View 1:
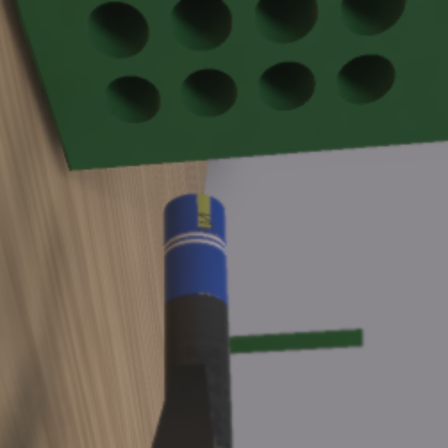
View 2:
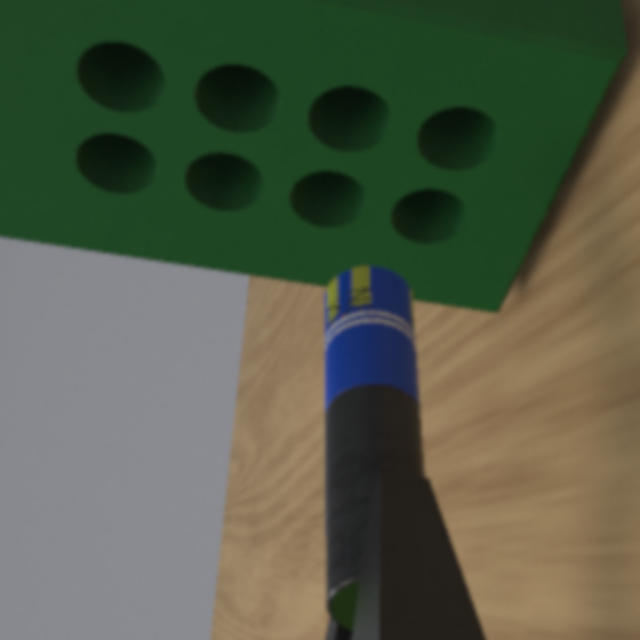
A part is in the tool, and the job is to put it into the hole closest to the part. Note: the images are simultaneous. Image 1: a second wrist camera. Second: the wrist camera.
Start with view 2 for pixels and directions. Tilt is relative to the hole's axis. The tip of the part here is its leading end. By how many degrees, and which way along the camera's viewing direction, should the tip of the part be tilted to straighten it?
8.0° toward the camera
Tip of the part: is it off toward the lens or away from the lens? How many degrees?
Away from the lens, 8.0°
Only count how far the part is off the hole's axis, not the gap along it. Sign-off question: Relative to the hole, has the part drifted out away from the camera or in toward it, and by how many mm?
Out away from the camera, 0.6 mm
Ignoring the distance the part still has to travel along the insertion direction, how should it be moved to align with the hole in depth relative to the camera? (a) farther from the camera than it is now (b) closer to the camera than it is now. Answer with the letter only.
b
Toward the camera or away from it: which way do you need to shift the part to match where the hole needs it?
Toward
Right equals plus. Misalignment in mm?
2.6 mm
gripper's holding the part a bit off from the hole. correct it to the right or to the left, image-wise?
to the left
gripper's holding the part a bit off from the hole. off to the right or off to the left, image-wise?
to the right
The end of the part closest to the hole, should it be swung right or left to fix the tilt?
It should be swung right.
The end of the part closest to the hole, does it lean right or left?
It leans left.
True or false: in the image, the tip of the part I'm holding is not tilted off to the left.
False
